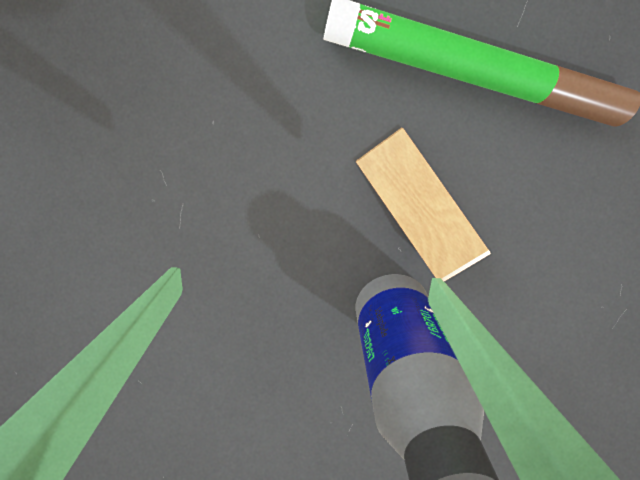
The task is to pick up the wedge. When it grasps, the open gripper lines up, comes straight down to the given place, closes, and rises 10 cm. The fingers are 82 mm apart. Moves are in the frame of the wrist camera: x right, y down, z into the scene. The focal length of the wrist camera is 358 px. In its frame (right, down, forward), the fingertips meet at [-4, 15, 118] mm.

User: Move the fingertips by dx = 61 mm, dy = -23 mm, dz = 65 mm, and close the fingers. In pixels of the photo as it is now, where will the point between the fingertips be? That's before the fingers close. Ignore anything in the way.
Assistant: [429, 223]

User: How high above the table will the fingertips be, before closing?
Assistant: 10 mm

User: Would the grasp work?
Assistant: Yes
